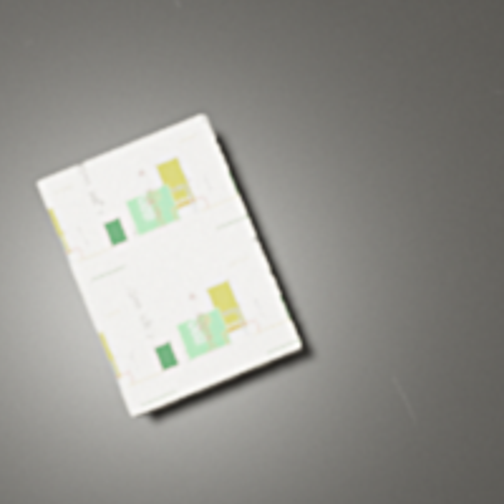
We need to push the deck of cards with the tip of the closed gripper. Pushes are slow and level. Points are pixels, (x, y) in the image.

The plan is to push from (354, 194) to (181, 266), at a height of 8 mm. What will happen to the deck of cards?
It slides along with almost no turn.
